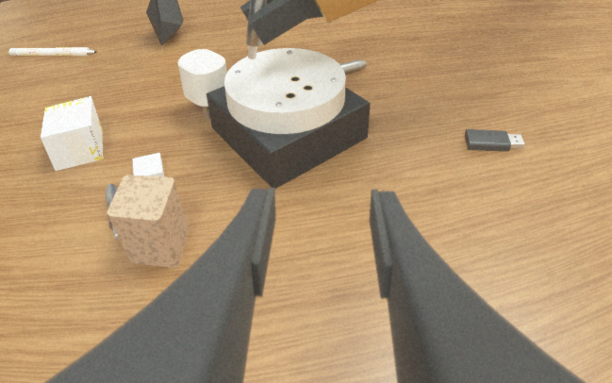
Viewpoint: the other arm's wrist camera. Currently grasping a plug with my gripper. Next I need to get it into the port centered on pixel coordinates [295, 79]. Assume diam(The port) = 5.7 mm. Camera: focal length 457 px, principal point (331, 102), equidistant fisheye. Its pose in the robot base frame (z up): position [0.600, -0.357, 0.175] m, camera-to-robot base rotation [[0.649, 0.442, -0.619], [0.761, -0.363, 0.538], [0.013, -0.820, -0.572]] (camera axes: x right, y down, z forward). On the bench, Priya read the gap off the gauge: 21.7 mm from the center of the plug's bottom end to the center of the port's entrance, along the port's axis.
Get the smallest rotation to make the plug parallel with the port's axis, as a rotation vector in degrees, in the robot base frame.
[10, -3, 0]
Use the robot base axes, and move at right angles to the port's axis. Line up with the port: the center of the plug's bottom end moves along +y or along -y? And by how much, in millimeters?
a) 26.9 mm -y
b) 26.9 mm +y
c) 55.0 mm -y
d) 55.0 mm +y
b
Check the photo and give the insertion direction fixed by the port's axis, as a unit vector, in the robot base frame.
[0.00, 0.00, -1.00]
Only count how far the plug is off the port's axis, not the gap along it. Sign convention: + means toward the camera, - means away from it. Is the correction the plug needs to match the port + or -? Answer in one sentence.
The correction is -.
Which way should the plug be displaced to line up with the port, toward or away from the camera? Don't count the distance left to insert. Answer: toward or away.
away
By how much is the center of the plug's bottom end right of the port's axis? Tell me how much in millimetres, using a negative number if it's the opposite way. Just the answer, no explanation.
-28.0
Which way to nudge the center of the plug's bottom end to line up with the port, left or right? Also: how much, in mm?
right, 28.0 mm
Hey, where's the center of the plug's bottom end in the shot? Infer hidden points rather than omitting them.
(251, 58)
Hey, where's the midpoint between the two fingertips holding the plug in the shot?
(251, 25)
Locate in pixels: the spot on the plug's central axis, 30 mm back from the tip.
(257, 15)
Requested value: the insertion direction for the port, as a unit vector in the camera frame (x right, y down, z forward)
[-0.01, 0.82, 0.57]
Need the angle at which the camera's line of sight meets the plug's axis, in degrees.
64 degrees
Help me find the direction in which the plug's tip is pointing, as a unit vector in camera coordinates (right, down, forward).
[-0.19, 0.84, 0.50]
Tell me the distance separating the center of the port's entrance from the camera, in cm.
31.3 cm
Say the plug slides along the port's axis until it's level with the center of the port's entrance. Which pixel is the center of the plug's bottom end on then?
(254, 86)
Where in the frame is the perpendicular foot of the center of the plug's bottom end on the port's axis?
(294, 51)
